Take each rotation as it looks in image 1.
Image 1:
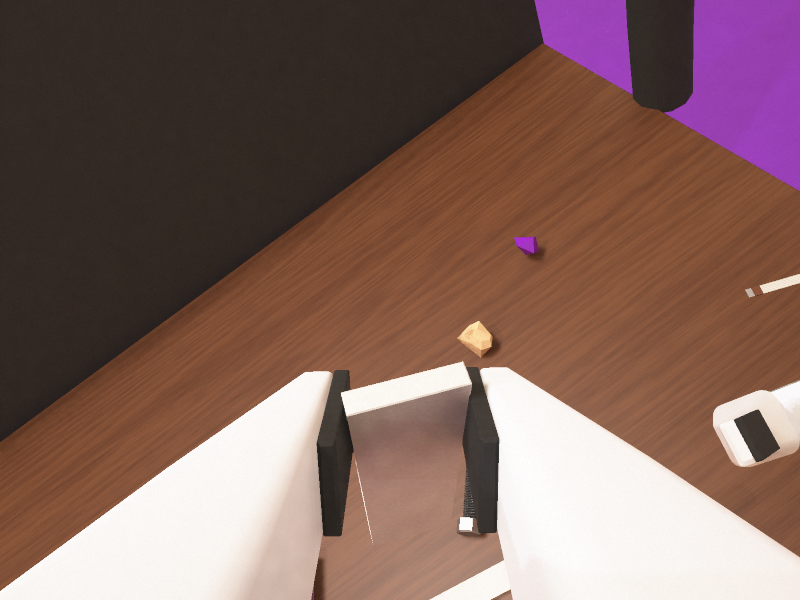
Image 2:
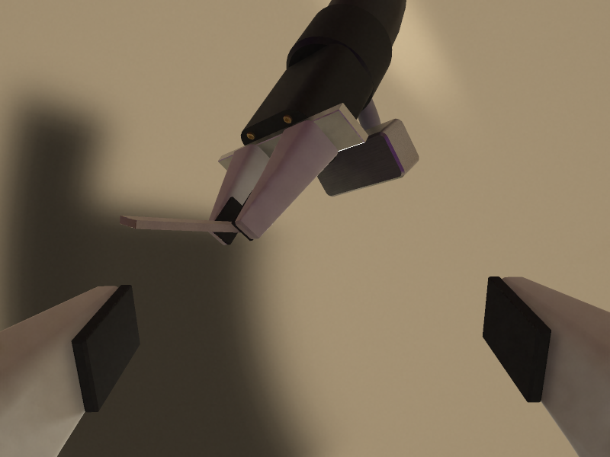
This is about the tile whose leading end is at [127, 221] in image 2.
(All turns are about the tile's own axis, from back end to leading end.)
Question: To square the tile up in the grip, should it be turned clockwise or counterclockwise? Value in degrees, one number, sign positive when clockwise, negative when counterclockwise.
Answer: +14.6

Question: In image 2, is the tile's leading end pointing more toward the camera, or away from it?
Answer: Toward
